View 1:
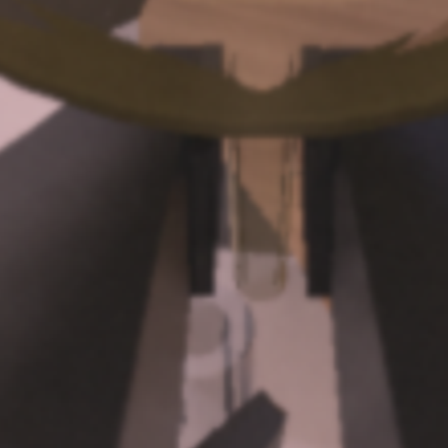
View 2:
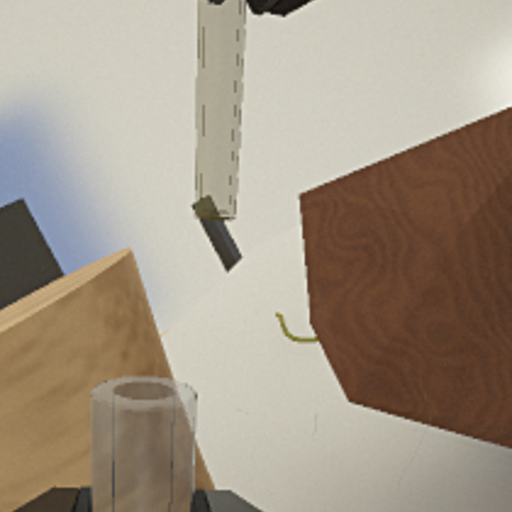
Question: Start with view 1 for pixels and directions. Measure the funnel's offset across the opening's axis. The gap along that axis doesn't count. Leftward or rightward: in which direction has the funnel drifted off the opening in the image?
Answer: Rightward

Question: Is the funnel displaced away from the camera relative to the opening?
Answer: No

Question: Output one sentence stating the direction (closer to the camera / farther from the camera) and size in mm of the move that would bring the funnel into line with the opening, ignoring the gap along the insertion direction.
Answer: Move it 5 mm farther from the camera.
